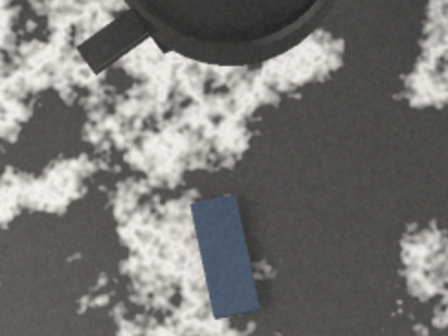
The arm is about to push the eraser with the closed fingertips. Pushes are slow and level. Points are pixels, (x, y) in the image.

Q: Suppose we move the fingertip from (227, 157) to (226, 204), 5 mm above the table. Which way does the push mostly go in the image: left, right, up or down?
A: down

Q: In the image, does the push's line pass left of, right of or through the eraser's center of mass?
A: Through it

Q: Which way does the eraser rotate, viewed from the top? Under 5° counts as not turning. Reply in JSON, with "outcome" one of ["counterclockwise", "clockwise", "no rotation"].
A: {"outcome": "no rotation"}
